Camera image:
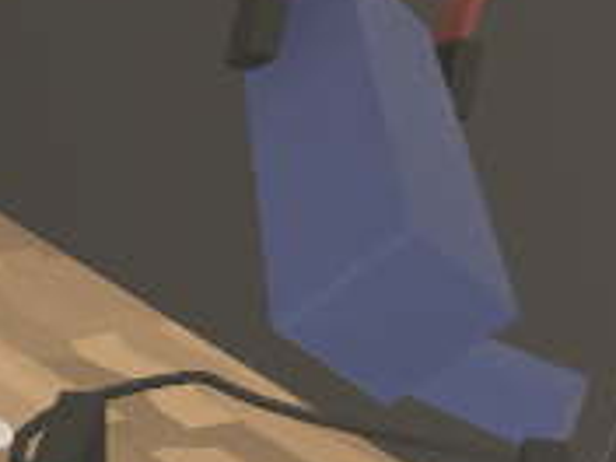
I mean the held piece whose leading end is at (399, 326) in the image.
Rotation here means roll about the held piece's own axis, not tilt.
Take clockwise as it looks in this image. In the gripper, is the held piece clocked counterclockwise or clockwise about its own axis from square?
Clockwise
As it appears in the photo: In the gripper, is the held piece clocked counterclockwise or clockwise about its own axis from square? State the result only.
Clockwise
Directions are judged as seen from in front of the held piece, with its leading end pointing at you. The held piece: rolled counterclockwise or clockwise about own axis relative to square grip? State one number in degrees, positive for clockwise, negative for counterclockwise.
25
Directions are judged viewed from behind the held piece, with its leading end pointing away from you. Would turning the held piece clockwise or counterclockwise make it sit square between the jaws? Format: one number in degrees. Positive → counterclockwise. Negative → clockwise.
-25
